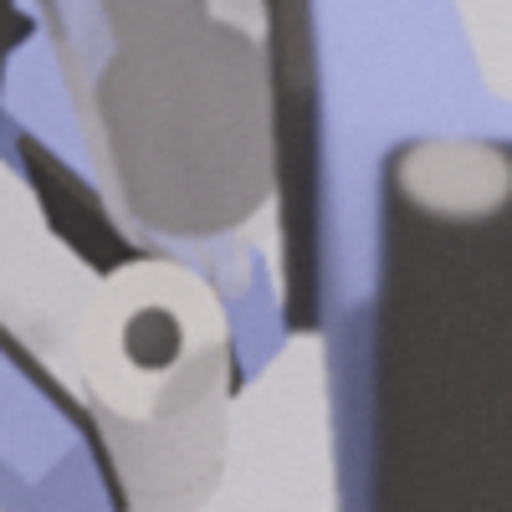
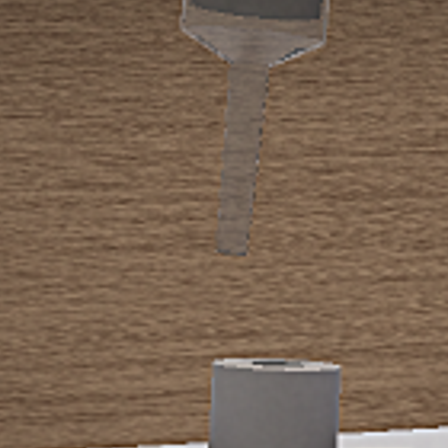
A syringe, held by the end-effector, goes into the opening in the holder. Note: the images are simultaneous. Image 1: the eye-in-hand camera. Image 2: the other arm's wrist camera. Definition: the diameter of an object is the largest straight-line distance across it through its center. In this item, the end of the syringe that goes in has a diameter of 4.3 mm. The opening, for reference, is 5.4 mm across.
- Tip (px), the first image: [228, 277]
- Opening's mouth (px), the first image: [152, 338]
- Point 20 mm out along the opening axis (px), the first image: [144, 250]
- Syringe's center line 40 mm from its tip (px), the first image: [173, 55]
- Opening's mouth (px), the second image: [277, 364]
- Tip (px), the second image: [231, 253]
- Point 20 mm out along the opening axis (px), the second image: [285, 169]
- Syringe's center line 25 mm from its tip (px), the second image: [254, 20]
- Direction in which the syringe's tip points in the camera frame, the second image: [-0.10, 0.99, -0.01]
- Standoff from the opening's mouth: 11.1 mm
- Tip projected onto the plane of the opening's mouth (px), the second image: [225, 358]
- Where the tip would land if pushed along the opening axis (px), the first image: [229, 324]
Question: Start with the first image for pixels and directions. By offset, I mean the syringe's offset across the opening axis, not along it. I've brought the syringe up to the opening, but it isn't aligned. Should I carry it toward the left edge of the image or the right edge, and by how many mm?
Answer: The left edge, 6.8 mm
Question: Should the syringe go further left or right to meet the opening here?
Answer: left
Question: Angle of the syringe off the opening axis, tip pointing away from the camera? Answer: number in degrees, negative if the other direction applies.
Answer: -1
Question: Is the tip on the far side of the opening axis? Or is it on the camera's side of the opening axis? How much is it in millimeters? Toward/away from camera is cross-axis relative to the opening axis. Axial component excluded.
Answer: Far side, 0.7 mm
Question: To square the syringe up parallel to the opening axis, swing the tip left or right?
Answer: Left
